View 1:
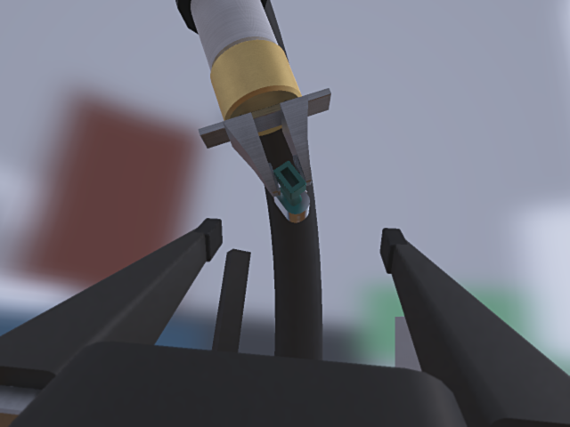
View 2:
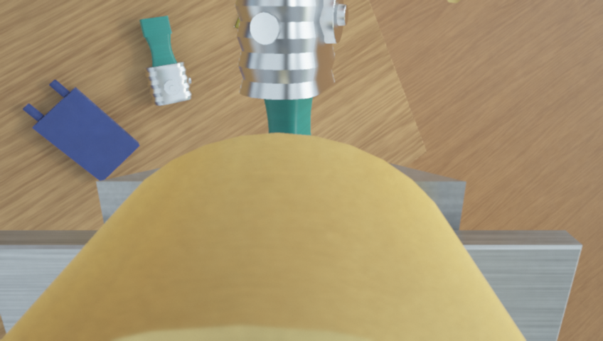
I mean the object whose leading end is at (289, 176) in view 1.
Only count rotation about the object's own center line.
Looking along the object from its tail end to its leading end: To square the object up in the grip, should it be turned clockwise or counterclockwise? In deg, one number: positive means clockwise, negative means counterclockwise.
-17
